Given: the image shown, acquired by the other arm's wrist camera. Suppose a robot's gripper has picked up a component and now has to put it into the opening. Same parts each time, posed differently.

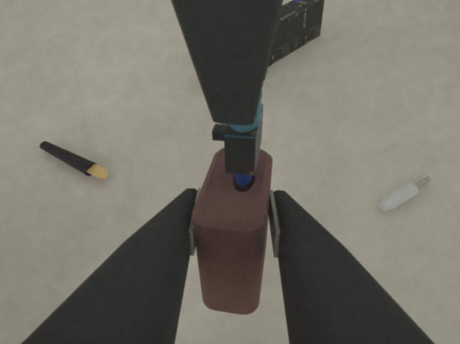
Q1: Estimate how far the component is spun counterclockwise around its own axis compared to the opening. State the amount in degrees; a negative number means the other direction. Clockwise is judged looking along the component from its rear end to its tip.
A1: 0

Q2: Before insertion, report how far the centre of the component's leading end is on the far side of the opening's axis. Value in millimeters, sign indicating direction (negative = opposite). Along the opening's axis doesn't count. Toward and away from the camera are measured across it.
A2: 0.0

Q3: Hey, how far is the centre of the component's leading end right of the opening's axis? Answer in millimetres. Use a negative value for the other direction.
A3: 0.0

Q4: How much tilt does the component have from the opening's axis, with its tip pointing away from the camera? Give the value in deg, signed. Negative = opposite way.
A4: 0

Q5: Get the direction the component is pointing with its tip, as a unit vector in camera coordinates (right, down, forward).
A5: [0.01, 0.79, 0.61]

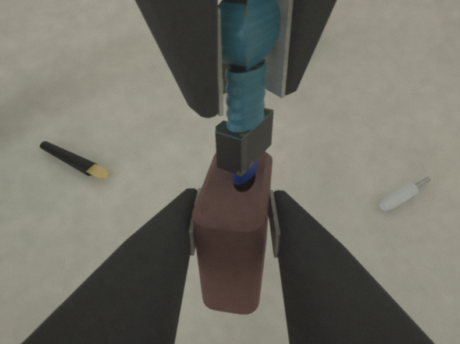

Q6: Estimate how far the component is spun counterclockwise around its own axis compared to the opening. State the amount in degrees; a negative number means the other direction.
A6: -22

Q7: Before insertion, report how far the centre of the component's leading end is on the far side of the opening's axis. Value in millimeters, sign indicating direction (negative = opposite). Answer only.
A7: +1.8

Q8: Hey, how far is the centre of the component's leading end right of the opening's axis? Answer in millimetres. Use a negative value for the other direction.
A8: +0.2

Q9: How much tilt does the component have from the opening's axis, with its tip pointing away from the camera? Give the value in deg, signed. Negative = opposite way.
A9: 0

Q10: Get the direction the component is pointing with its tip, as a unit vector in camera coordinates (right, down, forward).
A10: [0.01, 0.79, 0.61]

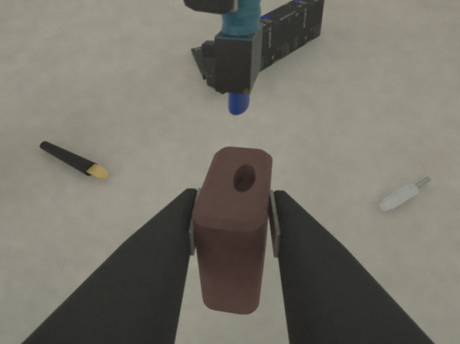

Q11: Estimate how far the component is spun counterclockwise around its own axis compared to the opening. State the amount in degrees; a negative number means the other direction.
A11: -1

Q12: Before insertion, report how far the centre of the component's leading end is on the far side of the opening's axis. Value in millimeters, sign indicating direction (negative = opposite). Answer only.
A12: -0.3

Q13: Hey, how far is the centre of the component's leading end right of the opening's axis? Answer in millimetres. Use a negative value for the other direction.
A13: -1.8

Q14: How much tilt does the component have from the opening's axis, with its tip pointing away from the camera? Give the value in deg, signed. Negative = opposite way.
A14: -3

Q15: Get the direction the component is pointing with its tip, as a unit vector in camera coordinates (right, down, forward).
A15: [-0.01, 0.82, 0.57]

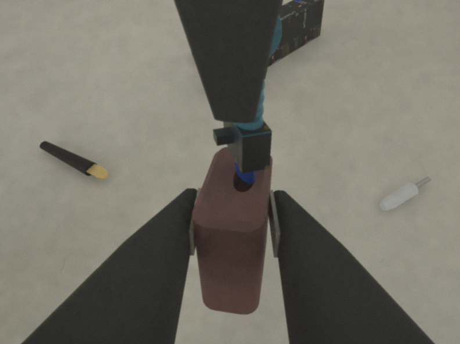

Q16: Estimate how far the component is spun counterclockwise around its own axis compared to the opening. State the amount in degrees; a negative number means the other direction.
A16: +26

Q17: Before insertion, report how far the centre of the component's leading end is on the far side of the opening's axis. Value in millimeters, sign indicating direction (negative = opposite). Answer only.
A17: +1.7

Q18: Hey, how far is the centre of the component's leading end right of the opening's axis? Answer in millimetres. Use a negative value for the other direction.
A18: +0.2

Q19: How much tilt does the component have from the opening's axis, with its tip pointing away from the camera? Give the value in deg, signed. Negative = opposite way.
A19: 0

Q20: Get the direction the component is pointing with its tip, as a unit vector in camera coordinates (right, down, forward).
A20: [0.01, 0.79, 0.61]

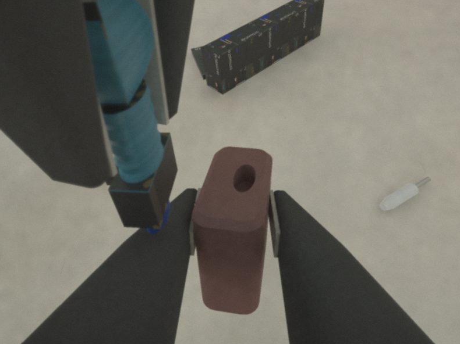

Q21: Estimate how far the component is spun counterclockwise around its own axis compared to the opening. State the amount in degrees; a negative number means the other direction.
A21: +5

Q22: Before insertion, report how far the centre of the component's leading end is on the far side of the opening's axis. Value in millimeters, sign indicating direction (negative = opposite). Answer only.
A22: -19.2

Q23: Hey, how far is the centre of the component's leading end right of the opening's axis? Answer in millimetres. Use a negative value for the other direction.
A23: -26.8

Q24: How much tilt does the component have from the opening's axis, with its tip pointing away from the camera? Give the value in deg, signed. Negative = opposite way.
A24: +6

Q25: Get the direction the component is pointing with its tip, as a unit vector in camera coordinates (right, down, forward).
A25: [0.04, 0.72, 0.69]
